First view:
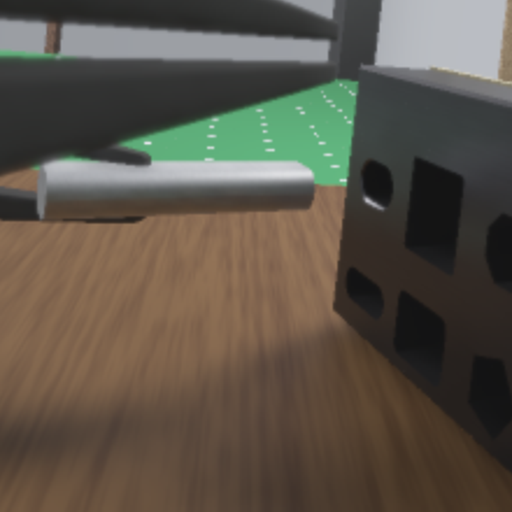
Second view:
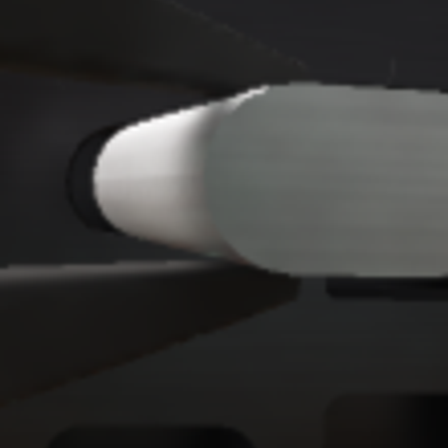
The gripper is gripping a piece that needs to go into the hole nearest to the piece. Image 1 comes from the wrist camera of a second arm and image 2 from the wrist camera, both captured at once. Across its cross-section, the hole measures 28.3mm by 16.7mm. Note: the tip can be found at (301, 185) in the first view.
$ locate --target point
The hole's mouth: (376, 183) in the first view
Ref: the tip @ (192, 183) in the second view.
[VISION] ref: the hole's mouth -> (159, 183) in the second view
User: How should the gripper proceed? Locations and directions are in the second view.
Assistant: It's lined up and straight, so push it straight in.
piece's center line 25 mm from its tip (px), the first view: (238, 186)
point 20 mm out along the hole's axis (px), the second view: (177, 183)
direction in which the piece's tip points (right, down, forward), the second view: [-0.38, 0.01, 0.93]
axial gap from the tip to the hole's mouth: 32.9 mm
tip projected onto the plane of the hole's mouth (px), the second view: (159, 183)
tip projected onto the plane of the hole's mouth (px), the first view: (376, 183)

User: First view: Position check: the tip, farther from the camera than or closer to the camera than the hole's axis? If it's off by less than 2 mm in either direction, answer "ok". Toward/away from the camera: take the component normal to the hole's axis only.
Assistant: ok
